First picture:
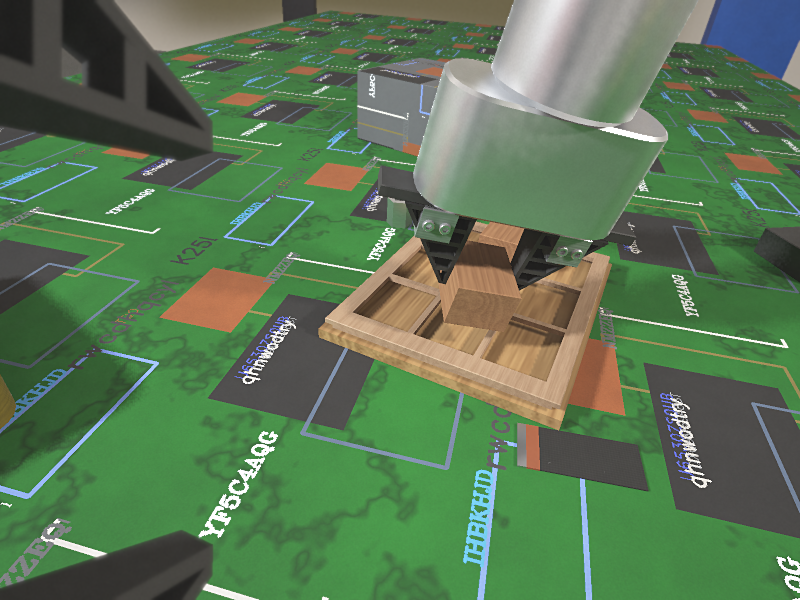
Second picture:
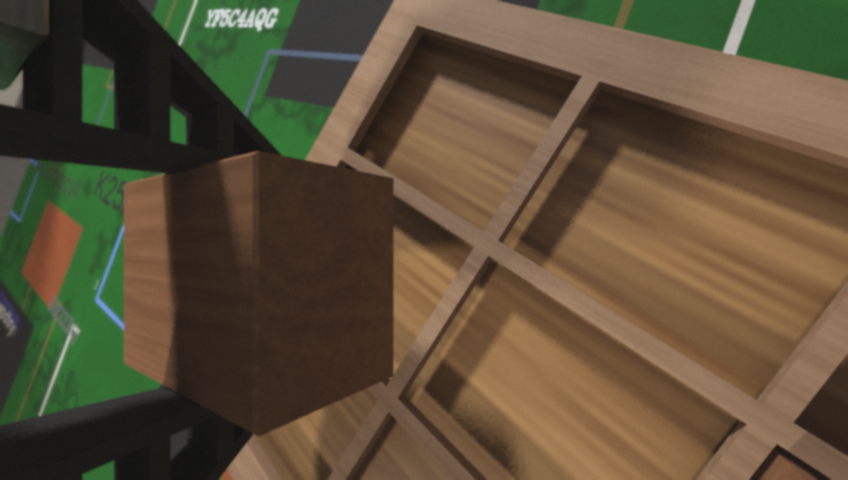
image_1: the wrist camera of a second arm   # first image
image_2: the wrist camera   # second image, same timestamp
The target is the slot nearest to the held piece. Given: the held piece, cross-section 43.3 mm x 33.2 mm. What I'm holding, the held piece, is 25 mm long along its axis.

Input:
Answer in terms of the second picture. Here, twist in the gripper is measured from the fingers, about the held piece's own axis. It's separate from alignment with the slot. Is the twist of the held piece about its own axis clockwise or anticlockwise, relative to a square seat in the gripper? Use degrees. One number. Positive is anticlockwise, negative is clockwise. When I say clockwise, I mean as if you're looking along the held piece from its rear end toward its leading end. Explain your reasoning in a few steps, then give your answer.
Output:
Across its leading end, its midline runs from (313, 350) to (313, 191)
Square in the fingers, that would run from (313, 350) to (313, 191)
So it's rolled about 0°
=> 0
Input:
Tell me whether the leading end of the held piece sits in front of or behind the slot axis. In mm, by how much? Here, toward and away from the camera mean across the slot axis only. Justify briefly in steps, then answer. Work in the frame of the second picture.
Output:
The second picture: leading end at (313, 270), slot at (361, 260)
The first picture: leading end at (468, 300), slot at (457, 322)
Let g be the gap along the axis, d the offset away from the second picture's camera, and s the offset downward in the second picture
s ≈ 4.0 mm
In the second picture it looks 8.9 mm out along the axis: 0.63 g + 0.78 d - 0.03 s = 8.9
In the first picture it looks 13.0 mm out along the axis: 0.8 g - 0.59 d + 0.08 s = 13.0
Solving: g = 15.3 mm, d = -0.8 mm
=> in front, 0.8 mm
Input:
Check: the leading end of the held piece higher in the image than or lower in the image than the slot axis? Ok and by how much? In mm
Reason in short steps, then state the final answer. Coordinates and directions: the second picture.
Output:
Leading end at (313, 270), slot at (361, 260)
Gap along the axis ≈ 15.3 mm
Pushed straight in, it lands at (359, 278)
Its miss has a component of 17.1 px toward the bottom of the picture
Scale that way ≈ 4.23 px/mm
Offset = 17.1 / 4.23 = 4.0 mm
=> lower, 4.0 mm
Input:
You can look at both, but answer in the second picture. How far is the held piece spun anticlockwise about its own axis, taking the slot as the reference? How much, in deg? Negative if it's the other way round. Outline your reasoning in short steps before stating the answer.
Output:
Across its leading end, its midline runs from (313, 350) to (313, 191)
Matched to the slot, that would run from (289, 334) to (340, 199)
So it's rolled about 30° anticlockwise
=> 30
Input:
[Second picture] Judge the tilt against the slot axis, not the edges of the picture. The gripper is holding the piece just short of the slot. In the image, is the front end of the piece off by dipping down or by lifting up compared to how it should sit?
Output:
up
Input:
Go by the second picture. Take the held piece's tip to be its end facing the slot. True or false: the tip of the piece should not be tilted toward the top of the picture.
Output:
True
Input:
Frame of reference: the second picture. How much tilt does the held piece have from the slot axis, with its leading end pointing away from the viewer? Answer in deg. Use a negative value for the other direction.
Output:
-6
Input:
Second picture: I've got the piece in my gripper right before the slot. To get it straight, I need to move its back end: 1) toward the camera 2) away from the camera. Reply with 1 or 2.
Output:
1
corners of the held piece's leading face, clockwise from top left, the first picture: (437, 271), (489, 280), (502, 331), (444, 322)
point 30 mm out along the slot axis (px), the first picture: (464, 278)
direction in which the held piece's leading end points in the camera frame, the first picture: [-0.24, 0.73, 0.64]
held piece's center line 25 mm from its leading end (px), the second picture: (174, 281)
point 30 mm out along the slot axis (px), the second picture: (252, 237)
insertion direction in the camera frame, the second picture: [0.48, 0.18, 0.86]
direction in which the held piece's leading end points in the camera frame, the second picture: [0.58, 0.00, 0.81]
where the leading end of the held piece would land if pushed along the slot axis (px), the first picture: (464, 322)
